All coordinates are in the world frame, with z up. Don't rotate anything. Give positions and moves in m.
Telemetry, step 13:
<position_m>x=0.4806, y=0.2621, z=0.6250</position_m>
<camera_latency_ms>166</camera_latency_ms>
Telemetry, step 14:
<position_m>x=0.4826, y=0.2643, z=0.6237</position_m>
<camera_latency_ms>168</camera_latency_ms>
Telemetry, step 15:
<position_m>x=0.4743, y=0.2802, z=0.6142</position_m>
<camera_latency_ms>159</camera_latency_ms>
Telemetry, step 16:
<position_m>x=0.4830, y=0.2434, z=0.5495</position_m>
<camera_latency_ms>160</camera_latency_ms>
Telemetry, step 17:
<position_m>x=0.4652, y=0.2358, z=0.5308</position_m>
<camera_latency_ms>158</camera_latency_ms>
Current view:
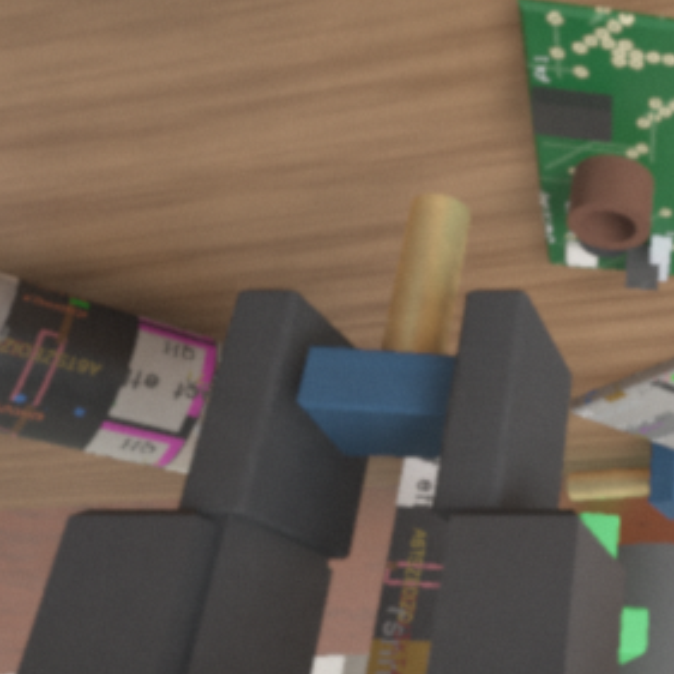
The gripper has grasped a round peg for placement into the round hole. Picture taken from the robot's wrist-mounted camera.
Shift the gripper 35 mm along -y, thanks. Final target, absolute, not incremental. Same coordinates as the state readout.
x=0.4652, y=0.2008, z=0.5308
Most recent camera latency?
158 ms
